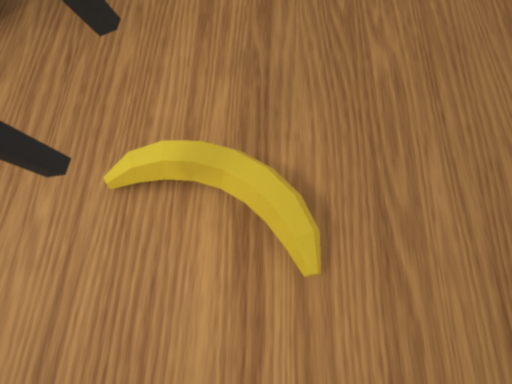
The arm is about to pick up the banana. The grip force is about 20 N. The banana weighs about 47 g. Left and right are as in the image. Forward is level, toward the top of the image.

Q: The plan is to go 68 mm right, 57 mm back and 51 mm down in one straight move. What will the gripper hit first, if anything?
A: The banana
